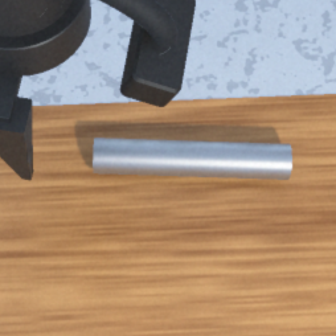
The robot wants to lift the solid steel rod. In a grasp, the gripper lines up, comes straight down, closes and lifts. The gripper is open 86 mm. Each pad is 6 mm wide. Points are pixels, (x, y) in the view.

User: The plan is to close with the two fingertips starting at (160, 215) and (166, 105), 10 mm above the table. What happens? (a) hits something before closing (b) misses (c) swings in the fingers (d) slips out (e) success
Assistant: e
